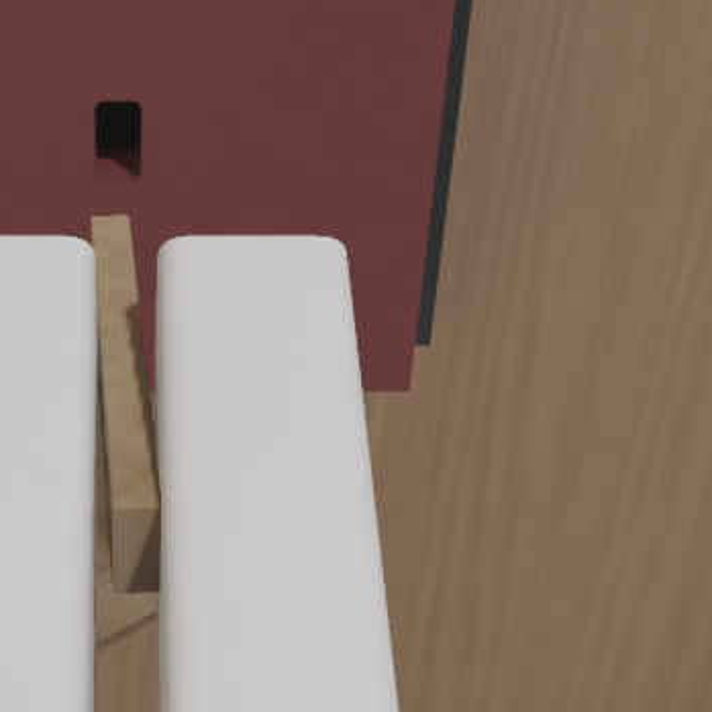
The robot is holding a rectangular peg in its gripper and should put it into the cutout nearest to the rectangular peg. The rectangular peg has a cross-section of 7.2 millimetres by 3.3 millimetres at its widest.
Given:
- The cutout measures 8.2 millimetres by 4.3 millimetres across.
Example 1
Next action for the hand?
Swing the rectangular peg's back end 3° left, pivoting on its tip. Move the rectangular peg 0.6 mm right and 2.8 mm closer to the camera. Then push it straight in.
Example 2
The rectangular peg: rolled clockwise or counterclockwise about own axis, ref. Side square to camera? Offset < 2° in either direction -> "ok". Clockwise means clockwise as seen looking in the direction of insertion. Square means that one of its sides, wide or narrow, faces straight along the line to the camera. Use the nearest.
Clockwise
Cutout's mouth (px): [118, 142]
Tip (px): [109, 253]
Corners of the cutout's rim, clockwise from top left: [94, 101], [141, 101], [141, 182], [95, 182]
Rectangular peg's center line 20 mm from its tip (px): [121, 382]
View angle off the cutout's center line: 25°
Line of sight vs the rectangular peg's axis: 29°
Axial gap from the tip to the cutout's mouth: 15.9 mm
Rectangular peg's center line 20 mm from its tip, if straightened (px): [107, 382]
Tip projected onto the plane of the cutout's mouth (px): [111, 170]
